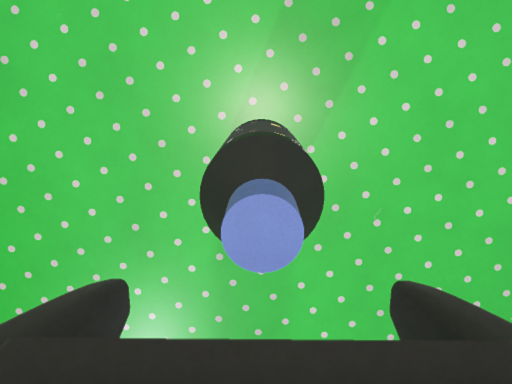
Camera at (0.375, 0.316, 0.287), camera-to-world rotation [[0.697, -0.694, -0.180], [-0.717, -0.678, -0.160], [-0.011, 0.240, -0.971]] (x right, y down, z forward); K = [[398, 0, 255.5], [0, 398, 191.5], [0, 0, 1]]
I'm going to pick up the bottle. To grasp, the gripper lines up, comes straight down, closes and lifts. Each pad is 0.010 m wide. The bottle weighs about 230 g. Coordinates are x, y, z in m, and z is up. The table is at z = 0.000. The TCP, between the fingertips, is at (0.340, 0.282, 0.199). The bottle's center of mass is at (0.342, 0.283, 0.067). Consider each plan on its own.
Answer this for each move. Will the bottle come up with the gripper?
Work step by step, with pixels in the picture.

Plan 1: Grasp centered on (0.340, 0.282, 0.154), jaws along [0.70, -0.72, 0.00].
Open fingertips: (169, 234) and (350, 235)
Their height above the table: 0.154 m
Way in: clear.
The fingers overlap it by 0.007 m from their tips.
Width at the pads: 0.027 m
Once gripped, the pads press on it head-on.
Weight: about 230 g
Center of mass: (261, 177), 0.003 m horizontally from the middle of where it's gripped
The pads can hold that.
Answer: Yes

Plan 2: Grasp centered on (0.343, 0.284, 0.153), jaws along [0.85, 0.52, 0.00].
Open fingertips: (242, 303) and (283, 135)
Their height above the table: 0.153 m
Way in: clear.
The fingers overlap it by 0.008 m from their tips.
Width at the pads: 0.027 m
Once gripped, the pads press on it head-on.
Weight: about 230 g
Center of mass: (261, 177), 0.000 m horizontally from the middle of where it's gripped
The pads can hold that.
Answer: Yes

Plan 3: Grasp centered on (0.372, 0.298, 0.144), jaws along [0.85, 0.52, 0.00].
Open fingertips: (270, 217) and (314, 41)
Their height above the table: 0.144 m
Way in: a finger hits the bottle at (258, 238).
Answer: No

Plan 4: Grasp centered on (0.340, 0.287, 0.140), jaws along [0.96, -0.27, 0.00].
Open fingertips: (181, 251) and (325, 172)
Their height above the table: 0.140 m
Way in: clear.
The fingers overlap it by 0.021 m from their tips.
Width at the pads: 0.027 m
Once gripped, the pads press on it head-on.
Weight: about 230 g
Center of mass: (261, 177), 0.003 m horizontally from the middle of where it's gripped
The pads can hold that.
Answer: Yes

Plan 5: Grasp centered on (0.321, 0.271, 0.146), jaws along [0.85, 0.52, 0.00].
Open fingertips: (228, 350) and (264, 202)
Their height above the table: 0.146 m
Way in: a finger hits the bottle at (278, 209).
Answer: No
